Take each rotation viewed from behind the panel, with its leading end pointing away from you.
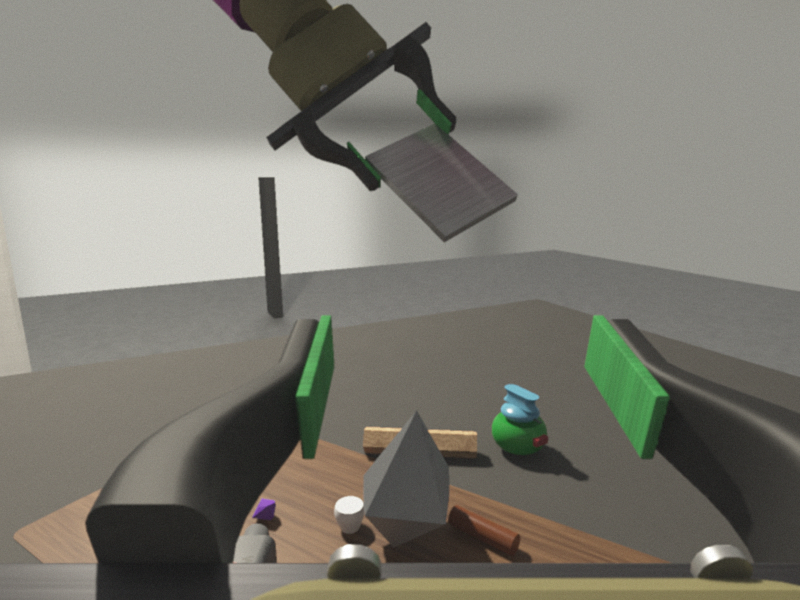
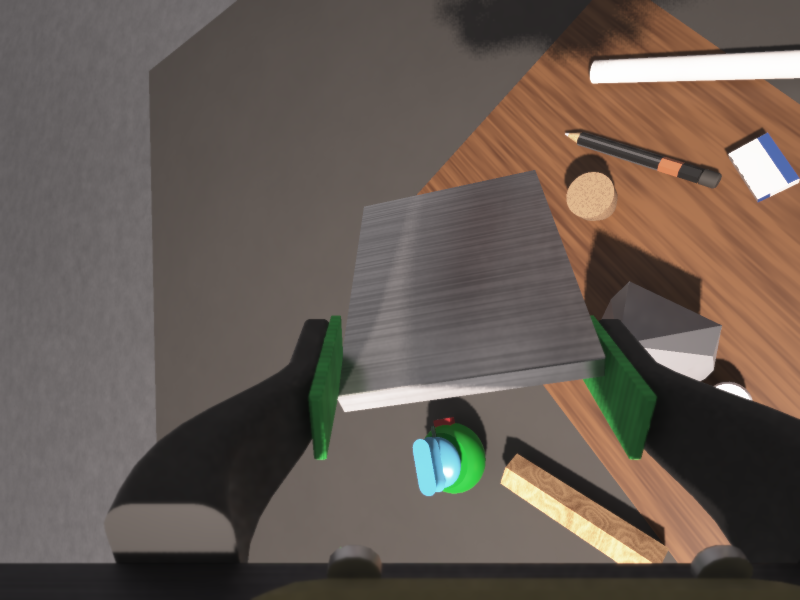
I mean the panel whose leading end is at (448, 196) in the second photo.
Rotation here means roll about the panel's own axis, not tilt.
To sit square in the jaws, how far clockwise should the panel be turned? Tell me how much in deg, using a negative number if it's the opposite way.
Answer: +15
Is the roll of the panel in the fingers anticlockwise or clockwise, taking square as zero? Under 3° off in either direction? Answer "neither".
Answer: Anticlockwise
